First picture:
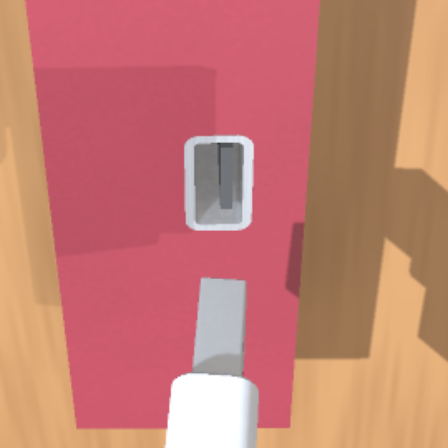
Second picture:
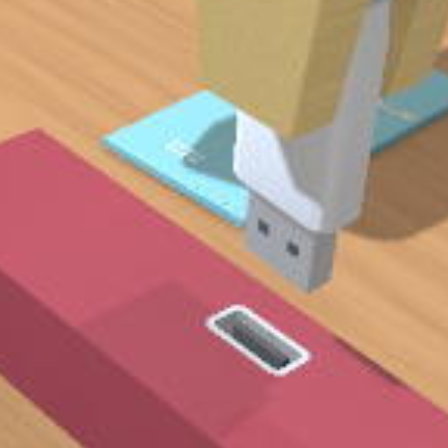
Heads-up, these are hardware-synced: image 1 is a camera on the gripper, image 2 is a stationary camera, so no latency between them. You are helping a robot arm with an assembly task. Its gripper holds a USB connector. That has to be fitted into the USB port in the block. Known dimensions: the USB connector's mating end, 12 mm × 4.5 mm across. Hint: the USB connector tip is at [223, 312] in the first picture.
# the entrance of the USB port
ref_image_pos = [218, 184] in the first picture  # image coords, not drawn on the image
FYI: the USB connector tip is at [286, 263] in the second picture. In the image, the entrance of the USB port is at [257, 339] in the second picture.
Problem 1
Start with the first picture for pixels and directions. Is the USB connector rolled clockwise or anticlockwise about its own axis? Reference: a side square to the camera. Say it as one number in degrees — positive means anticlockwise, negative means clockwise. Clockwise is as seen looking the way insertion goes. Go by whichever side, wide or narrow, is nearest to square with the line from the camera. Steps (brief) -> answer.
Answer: Across its tip, its midline runs from [201, 310] to [245, 313]
Square to the camera, that would run from [201, 310] to [245, 314]
So it's rolled about 2° anticlockwise
Final answer: 2
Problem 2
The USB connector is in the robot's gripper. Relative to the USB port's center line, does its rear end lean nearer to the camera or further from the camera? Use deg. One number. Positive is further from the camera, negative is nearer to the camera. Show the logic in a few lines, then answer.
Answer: Tip at [223, 312]
10 mm back along its center line: [216, 400]
If it were straight, that would be at [226, 397]
The difference has a component of 3.5 px further from the camera
At about 6.1 px/mm, that's 3.5 / 6.1 = 0.6 mm
Its rear end leans asin(0.6 / 10) = 3° that way, so its tip points nearer to the camera
Final answer: 3
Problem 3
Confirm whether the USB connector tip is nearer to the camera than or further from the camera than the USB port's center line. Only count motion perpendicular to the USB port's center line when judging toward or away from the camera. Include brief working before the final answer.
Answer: The first picture: tip at [223, 312], USB port at [218, 184]
The second picture: tip at [286, 263], USB port at [257, 339]
Let g be the gap along the axis, d the offset away from the first picture's camera, and s the offset to the right in the first picture
s ≈ 0.0 mm
In the first picture it looks 12.8 mm out along the axis: 0.73 g + 0.69 d = 12.8
In the second picture it looks 10.3 mm out along the axis: 0.78 g - 0.39 d + 0.49 s = 10.3
Solving: g = 14.7 mm, d = 3.0 mm
Final answer: Further
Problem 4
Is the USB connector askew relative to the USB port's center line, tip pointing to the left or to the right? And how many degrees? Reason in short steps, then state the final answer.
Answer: Tip at [223, 312]
10 mm back along its center line: [216, 400]
If it were straight, that would be at [226, 397]
The difference has a component of 10.2 px to the left
At about 10.51 px/mm, that's 10.2 / 10.51 = 1.0 mm
Its rear end leans asin(1.0 / 10) = 6° that way, so its tip points to the right
Final answer: 6 degrees right
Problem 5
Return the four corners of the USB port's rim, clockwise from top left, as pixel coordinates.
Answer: [194, 143], [243, 142], [242, 223], [195, 224]
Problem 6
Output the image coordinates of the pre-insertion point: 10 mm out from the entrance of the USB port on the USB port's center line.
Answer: [221, 256]
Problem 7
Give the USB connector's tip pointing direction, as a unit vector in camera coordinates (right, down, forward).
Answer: [0.11, -0.70, 0.71]
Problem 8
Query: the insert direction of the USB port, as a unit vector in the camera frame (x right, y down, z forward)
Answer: [0.01, -0.66, 0.75]
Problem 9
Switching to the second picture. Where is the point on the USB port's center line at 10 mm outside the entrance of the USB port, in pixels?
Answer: [265, 281]
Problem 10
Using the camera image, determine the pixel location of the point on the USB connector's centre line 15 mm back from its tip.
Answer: [297, 174]
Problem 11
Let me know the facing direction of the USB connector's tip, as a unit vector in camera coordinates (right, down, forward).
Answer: [-0.04, 0.76, 0.65]
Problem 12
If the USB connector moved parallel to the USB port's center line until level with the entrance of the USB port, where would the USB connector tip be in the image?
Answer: [273, 350]
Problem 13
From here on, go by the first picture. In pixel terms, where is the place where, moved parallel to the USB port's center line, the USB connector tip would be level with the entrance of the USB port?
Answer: [219, 203]
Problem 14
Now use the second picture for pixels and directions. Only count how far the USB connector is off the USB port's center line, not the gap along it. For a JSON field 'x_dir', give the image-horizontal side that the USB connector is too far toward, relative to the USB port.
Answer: right
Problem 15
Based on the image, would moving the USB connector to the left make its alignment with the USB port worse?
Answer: No
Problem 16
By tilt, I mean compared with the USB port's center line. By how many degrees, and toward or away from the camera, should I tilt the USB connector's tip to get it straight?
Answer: 6 degrees, toward the camera.
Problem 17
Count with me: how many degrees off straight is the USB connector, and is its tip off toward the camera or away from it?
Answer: 6 degrees, away from the camera.
